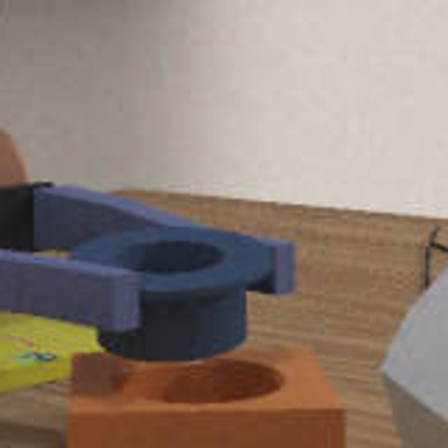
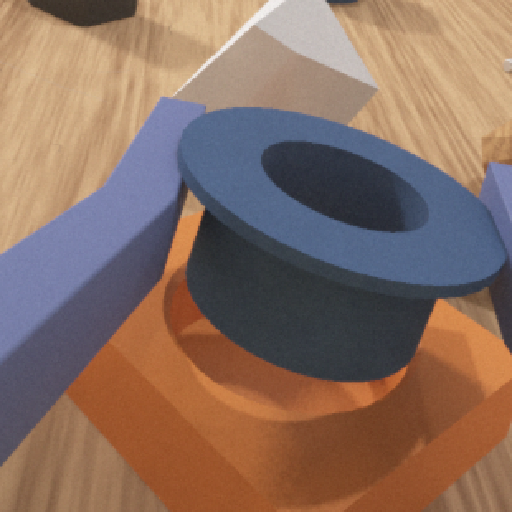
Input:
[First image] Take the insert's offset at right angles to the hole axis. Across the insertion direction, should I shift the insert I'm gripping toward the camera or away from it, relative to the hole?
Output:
I should shift it toward the camera.
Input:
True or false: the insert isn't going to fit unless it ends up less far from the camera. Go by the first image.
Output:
True
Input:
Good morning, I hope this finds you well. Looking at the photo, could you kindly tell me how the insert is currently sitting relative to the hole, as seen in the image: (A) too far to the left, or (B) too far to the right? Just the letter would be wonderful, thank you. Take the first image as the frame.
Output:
A
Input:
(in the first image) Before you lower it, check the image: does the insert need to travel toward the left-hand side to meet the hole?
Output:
No
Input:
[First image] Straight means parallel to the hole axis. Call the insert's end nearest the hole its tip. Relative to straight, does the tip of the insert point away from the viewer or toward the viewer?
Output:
away
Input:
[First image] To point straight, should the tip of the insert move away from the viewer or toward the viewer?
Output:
toward
